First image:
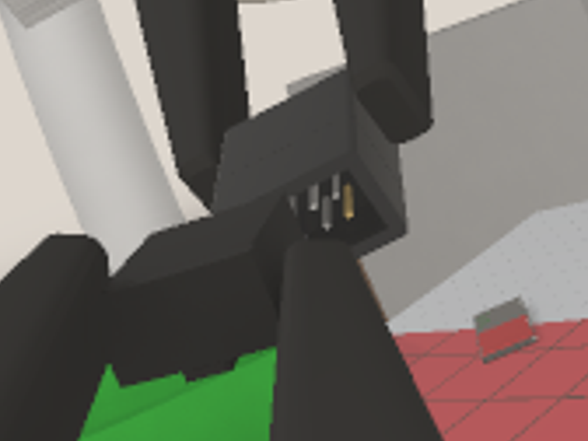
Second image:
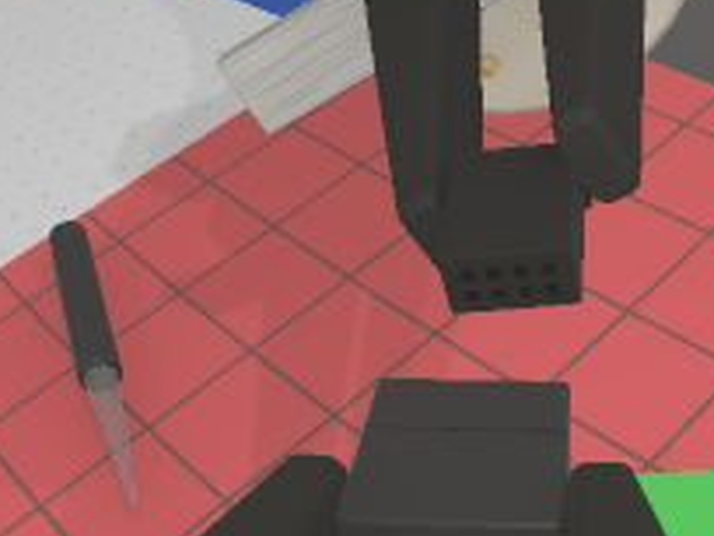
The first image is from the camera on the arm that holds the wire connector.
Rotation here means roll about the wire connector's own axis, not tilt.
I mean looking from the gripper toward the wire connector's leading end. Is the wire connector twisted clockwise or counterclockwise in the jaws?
counterclockwise
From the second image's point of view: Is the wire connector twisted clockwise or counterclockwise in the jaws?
clockwise
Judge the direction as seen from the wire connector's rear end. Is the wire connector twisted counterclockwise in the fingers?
yes
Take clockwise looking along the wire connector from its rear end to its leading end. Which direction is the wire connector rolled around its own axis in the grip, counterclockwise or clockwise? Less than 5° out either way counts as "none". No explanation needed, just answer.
counterclockwise
